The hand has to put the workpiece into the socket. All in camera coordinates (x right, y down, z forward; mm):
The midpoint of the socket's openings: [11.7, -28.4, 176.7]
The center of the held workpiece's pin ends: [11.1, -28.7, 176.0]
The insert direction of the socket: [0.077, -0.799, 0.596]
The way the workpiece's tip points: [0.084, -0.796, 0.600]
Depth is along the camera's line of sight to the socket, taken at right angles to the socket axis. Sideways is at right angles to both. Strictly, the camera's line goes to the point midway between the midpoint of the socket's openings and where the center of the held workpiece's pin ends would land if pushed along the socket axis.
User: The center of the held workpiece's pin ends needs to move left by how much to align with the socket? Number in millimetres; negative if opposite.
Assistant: -0.6

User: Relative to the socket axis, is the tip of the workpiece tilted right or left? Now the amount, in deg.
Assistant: 0°

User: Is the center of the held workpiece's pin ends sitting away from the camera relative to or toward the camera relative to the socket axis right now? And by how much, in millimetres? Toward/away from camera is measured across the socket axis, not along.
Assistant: toward, 0.8 mm
